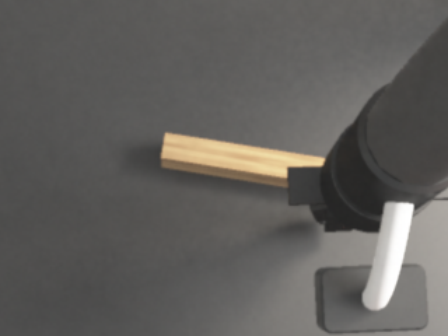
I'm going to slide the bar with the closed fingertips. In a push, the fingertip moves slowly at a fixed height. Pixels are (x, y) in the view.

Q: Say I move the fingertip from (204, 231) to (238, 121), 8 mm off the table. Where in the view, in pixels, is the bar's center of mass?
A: (252, 164)

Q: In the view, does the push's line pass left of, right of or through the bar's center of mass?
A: Left of it

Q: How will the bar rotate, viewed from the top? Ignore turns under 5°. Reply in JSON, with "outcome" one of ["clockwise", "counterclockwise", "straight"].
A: {"outcome": "clockwise"}
